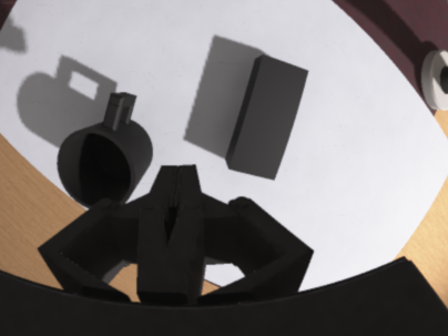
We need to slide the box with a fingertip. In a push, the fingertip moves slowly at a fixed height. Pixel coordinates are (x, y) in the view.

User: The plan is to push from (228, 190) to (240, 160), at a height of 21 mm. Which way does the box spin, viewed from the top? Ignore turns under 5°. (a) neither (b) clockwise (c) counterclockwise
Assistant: a
